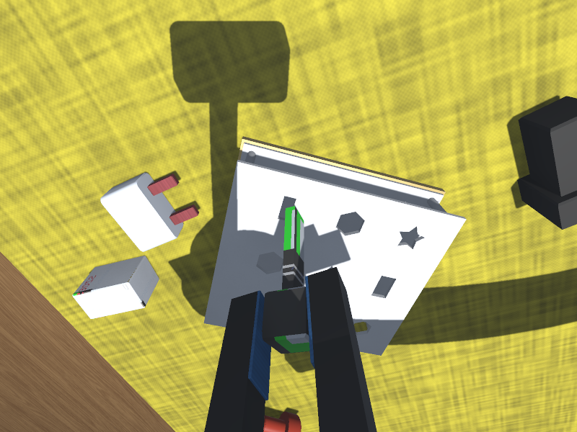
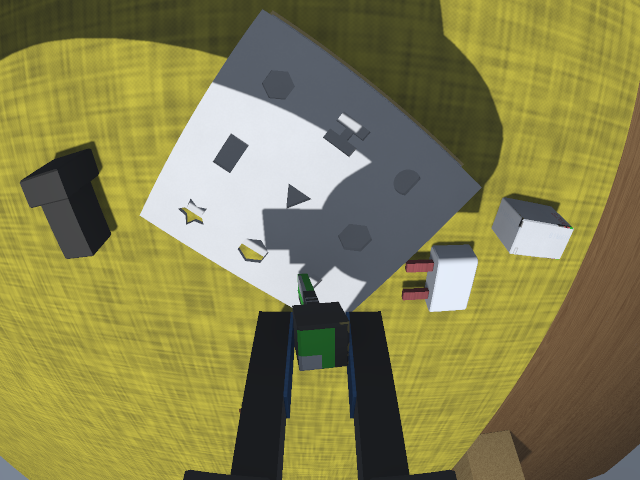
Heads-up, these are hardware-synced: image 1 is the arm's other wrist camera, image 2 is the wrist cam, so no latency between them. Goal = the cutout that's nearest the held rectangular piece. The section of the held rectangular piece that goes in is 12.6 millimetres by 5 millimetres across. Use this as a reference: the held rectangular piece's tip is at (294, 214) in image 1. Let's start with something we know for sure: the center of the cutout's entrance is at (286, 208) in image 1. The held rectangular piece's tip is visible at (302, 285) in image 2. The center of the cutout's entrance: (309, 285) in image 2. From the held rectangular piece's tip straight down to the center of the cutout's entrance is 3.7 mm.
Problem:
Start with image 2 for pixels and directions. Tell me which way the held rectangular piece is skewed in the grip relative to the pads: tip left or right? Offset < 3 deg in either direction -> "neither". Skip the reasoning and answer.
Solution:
Left
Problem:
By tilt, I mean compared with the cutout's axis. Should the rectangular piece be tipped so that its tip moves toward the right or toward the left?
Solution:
Its tip should move toward the right.
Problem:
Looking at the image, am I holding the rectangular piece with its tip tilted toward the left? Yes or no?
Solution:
Yes
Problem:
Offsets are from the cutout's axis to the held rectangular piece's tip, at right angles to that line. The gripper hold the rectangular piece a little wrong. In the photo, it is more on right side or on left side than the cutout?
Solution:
Left side
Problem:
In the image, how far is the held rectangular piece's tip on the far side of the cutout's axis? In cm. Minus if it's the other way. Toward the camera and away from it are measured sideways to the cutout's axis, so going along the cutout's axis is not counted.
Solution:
-0.25
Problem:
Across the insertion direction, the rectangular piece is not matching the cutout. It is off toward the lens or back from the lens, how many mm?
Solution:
Toward the lens, 2.5 mm.
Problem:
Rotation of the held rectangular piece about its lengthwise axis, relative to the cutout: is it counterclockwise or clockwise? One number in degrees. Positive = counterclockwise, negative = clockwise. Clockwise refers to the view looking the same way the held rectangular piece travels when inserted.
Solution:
37
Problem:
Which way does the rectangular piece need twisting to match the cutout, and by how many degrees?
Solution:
Clockwise, 37°
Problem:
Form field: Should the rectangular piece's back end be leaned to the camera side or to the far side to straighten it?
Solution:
The back end should be leaned 20° to the far side.
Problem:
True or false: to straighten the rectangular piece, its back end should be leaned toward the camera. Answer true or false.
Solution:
false
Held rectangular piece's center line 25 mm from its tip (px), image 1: (294, 257)
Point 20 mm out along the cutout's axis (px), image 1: (286, 229)
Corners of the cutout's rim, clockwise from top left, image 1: (284, 195), (296, 198), (289, 221), (277, 218)
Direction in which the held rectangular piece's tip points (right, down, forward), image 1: [0.03, -0.78, 0.63]
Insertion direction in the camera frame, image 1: [-0.01, -0.49, 0.87]
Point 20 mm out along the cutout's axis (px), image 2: (308, 311)
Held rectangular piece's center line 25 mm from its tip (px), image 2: (309, 304)
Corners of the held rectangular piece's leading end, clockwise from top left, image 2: (297, 274), (307, 273), (308, 296), (298, 297)
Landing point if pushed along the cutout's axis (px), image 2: (303, 281)
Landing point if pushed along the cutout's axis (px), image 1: (294, 211)
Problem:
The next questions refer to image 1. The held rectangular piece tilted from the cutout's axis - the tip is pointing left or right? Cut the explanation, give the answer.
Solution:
Right
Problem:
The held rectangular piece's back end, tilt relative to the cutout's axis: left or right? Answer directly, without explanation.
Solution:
Left
